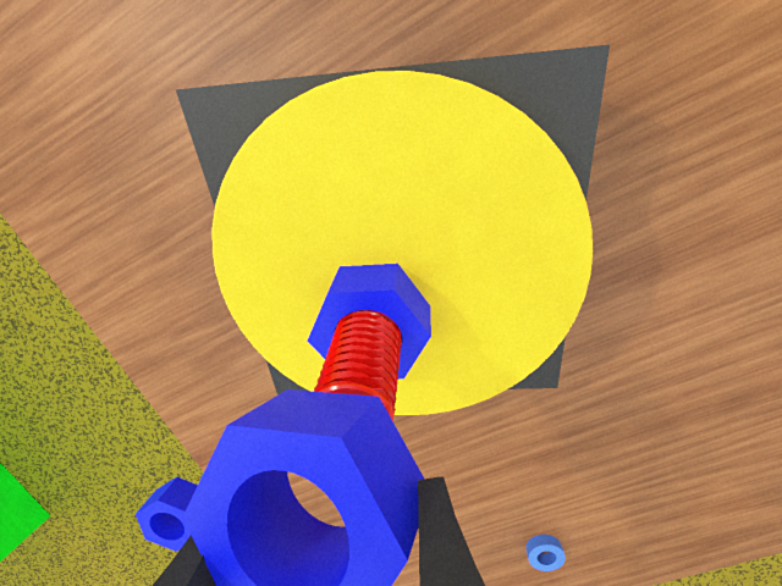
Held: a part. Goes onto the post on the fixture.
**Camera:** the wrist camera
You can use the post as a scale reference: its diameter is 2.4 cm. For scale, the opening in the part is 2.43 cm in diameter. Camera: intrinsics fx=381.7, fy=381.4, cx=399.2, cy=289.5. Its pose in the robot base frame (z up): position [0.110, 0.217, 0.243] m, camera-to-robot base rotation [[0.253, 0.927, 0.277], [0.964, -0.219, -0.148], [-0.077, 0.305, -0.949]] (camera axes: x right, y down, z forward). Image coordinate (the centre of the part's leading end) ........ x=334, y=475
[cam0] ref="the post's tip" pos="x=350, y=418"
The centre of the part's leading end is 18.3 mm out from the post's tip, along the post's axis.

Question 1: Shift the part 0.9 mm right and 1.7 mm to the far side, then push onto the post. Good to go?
No. Tilt the part's back end 17 deg right and 22 deg to the far side, pivoting on its leading end. Then make that move, and slide it straight on.
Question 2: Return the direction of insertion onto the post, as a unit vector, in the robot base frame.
[-0.20, 0.04, -0.98]
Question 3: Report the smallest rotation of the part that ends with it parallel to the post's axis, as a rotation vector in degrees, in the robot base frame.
[-5, 27, 2]
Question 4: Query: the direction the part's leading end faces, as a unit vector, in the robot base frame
[0.27, 0.12, -0.96]
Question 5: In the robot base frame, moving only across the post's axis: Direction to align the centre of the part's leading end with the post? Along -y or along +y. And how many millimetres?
0.0 mm
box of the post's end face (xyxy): [311, 388, 390, 444]
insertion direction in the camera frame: [0.06, -0.49, 0.87]
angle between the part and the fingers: 20 deg
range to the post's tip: 11.0 cm
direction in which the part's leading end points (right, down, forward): [0.26, -0.07, 0.96]
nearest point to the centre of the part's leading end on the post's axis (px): x=337, y=480
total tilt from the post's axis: 28 deg
